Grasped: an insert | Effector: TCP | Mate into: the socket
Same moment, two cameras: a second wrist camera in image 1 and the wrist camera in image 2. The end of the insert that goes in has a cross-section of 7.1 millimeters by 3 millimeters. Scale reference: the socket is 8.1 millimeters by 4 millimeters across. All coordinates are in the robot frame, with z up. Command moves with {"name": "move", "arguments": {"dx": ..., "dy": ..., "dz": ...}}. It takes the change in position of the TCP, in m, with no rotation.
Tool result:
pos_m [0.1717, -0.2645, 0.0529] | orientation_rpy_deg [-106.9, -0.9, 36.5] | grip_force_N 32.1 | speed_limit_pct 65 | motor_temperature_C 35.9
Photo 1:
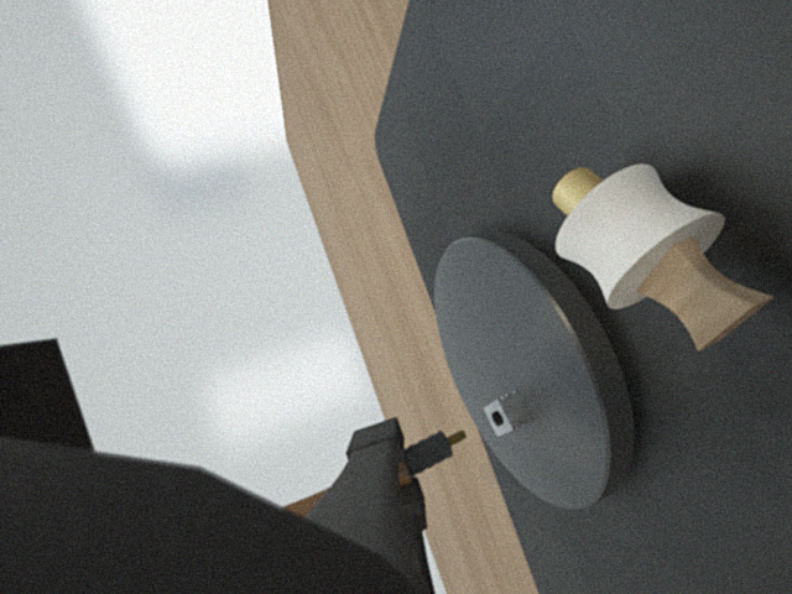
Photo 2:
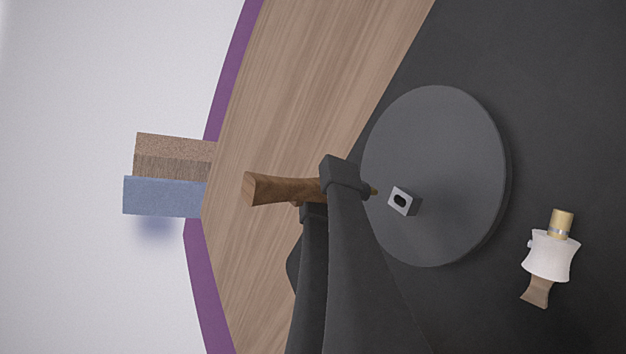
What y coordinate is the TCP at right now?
-0.2645 m
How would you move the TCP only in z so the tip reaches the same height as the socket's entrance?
{"name": "move", "arguments": {"dx": 0.0000, "dy": 0.0000, "dz": -0.0099}}
